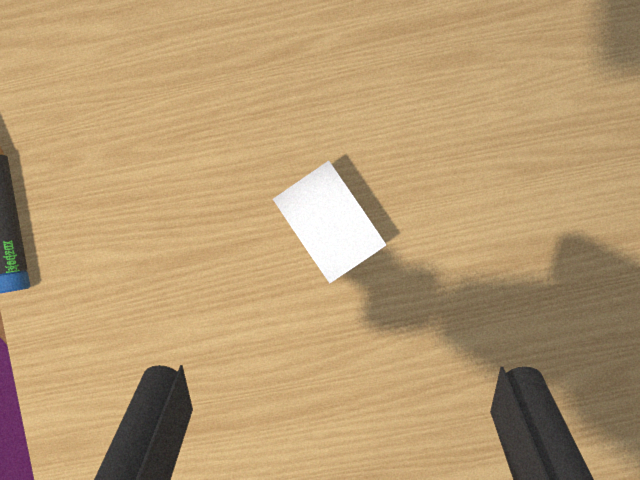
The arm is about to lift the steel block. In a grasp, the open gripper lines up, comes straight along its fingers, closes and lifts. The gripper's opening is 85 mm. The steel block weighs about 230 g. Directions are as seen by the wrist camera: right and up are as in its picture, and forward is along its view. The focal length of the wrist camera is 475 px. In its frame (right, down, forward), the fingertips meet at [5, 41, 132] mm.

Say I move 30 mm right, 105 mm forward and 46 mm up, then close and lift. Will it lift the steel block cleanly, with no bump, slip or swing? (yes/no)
no

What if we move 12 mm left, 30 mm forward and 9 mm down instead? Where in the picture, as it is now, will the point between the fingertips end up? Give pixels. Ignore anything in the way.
[299, 387]

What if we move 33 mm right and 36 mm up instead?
[456, 258]

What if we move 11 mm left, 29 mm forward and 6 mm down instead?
[304, 380]

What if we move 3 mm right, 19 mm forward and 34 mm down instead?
[347, 477]

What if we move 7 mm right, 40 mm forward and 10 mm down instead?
[354, 381]

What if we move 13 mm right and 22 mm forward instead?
[375, 367]

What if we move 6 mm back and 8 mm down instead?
[340, 423]

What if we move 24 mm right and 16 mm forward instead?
[413, 372]
